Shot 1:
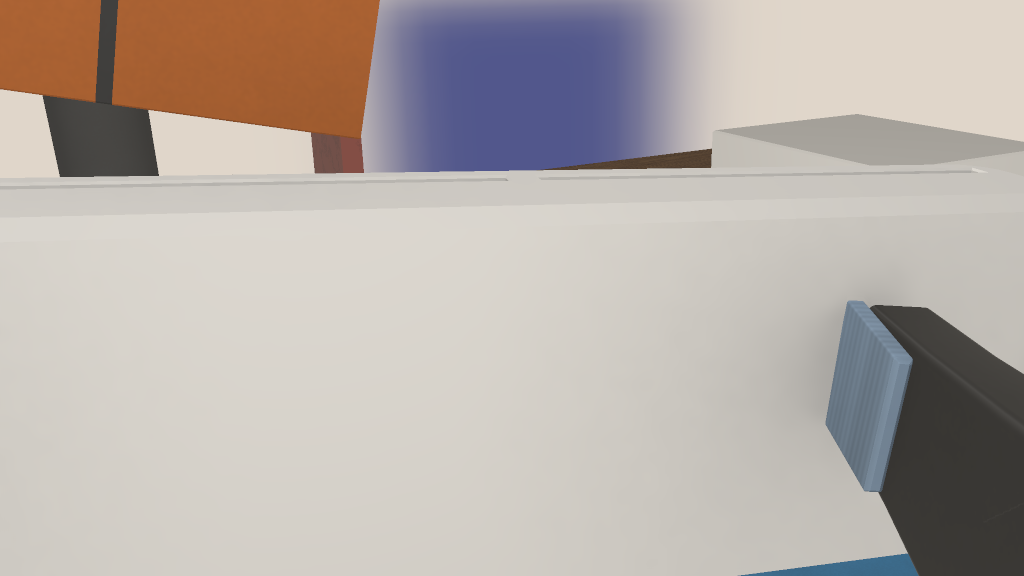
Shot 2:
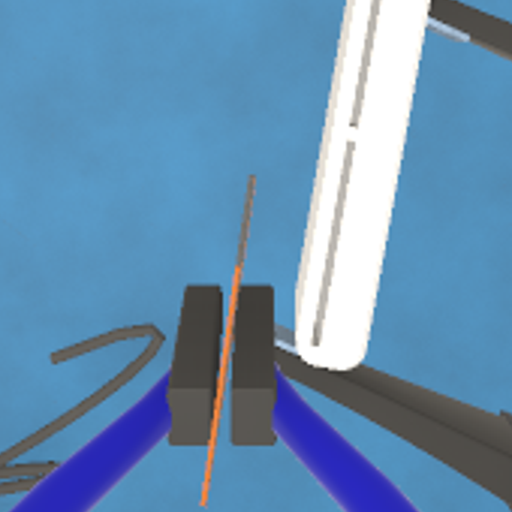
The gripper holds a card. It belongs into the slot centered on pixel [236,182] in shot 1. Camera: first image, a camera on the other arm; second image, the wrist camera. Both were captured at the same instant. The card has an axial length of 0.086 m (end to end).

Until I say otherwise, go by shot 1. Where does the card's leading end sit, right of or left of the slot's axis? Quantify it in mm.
Left, 10.3 mm
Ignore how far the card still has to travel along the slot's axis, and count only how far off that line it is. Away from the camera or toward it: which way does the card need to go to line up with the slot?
toward
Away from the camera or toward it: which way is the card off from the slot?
away
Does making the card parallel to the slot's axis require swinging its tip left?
No
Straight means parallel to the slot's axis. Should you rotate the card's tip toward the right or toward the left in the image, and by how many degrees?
Toward the right, 9°
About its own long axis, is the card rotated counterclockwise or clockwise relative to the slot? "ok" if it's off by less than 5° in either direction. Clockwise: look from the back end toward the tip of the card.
ok
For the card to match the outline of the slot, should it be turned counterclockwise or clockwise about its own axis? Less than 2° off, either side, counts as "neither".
neither
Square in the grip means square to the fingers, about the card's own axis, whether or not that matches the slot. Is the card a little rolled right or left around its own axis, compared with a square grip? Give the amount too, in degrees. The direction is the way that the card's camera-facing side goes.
Left, 8°
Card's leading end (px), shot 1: (128,106)
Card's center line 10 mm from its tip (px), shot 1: (134,19)
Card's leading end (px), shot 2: (239,279)
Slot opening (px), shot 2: (333,244)
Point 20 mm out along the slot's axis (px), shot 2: (337,263)
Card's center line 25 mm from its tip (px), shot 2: (237,291)
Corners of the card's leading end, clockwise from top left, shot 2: (252,181), (255,181), (227,379), (223,379)
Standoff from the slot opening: 4.2 mm
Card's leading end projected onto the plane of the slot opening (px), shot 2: (240,275)
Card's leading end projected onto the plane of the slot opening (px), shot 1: (132,142)
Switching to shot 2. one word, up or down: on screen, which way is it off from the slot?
down
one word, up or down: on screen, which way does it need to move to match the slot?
up
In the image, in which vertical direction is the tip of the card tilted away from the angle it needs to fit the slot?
Down
